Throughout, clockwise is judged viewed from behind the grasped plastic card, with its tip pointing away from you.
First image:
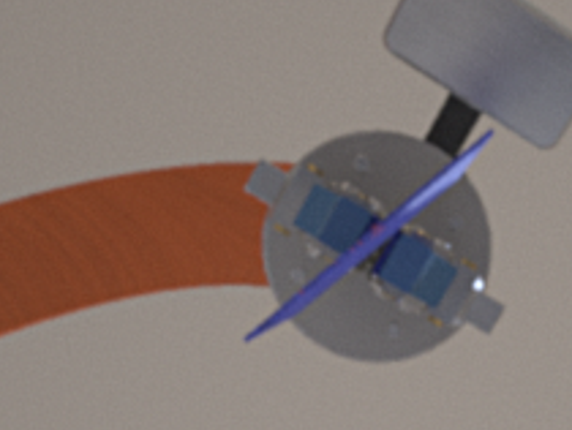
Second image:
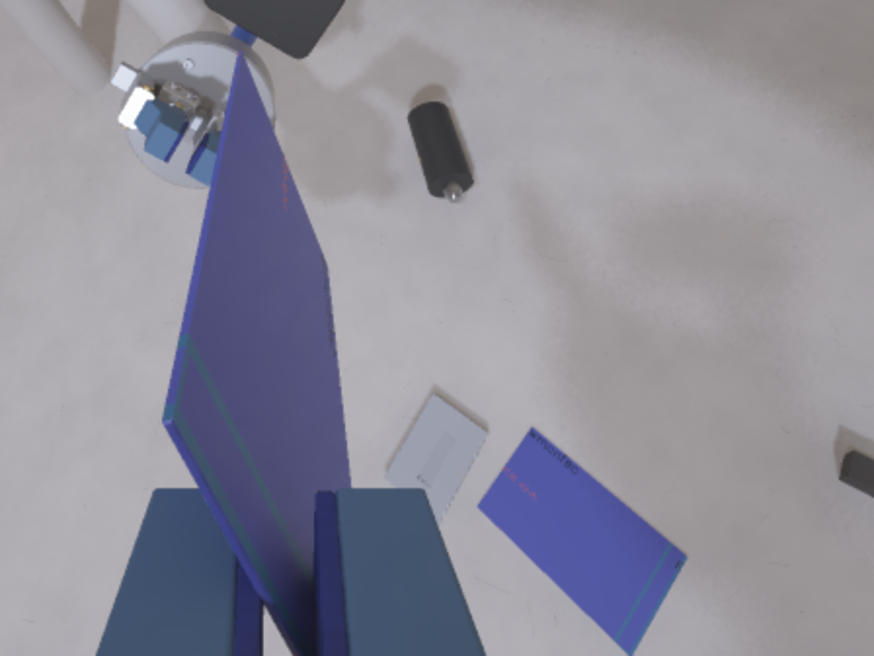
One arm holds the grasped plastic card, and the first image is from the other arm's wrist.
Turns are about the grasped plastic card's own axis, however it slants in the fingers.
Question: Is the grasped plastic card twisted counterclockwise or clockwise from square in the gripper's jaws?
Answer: Counterclockwise
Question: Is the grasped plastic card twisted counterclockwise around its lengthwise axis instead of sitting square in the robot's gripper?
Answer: Yes
